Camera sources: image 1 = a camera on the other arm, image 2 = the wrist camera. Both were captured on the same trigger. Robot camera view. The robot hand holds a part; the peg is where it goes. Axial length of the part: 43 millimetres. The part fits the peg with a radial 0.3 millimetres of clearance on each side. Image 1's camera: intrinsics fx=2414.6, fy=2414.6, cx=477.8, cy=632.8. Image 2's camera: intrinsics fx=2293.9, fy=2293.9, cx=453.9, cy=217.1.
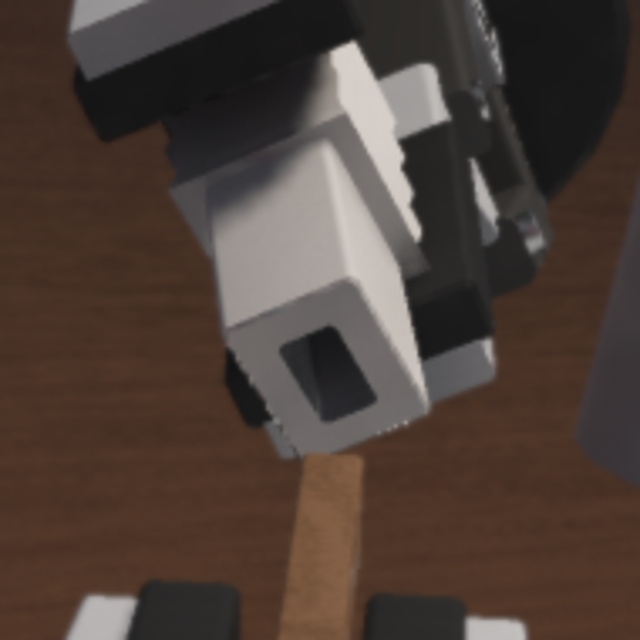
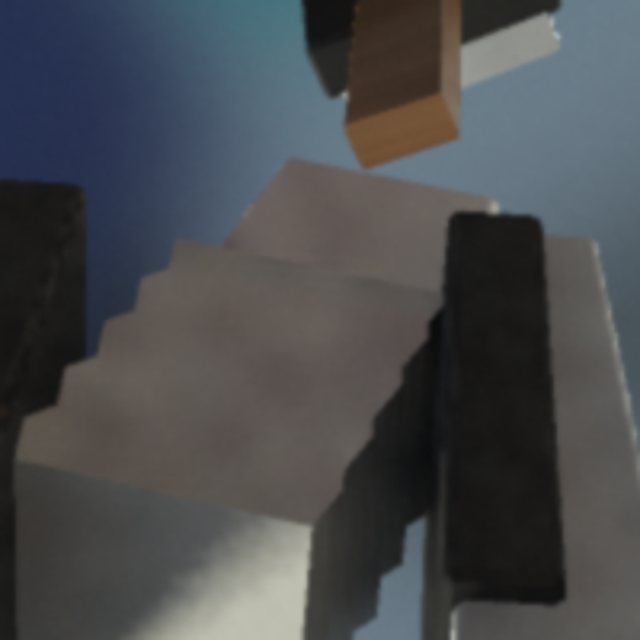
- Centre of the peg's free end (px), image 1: (331, 504)
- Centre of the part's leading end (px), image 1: (328, 375)
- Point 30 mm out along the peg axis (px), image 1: (356, 308)
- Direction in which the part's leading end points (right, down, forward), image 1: [0.15, 0.70, -0.69]
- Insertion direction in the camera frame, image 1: [-0.02, 0.56, -0.83]
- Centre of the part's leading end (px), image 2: (385, 249)
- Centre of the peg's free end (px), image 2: (401, 132)
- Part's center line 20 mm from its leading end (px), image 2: (294, 391)
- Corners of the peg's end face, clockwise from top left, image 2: (341, 126), (441, 93), (461, 138), (362, 170)
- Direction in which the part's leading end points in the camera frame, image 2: [0.25, -0.41, 0.88]
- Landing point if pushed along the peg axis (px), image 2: (393, 116)
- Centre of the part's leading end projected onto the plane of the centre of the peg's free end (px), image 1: (310, 503)
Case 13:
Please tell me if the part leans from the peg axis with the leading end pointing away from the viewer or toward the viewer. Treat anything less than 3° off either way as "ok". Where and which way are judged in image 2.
Away
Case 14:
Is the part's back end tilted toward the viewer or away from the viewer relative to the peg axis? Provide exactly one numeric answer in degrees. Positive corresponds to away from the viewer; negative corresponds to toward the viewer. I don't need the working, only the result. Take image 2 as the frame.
-5
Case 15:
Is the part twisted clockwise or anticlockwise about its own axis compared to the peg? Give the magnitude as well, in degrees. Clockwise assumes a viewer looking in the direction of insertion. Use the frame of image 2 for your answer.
26° clockwise
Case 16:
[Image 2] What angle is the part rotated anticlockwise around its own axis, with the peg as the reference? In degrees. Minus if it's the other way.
-26
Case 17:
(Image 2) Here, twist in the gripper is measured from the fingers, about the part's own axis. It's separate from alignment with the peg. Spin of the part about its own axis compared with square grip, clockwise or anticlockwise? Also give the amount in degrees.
1° clockwise
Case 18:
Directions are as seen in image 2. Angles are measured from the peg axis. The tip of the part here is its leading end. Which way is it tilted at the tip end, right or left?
right
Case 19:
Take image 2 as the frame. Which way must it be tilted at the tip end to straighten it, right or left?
left
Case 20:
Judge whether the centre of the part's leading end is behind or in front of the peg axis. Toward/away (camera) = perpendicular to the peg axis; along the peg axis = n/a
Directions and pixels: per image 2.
In front
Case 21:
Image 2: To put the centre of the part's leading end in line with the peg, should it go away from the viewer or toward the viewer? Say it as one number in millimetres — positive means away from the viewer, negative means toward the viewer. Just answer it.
1
